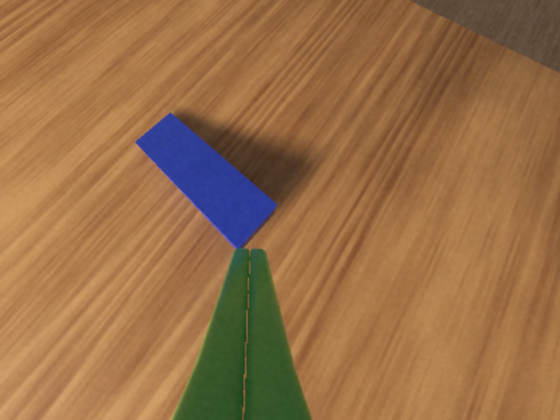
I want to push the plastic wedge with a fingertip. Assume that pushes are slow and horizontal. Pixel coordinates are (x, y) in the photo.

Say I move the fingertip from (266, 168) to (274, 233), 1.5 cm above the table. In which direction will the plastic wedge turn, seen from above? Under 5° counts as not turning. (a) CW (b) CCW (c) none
a
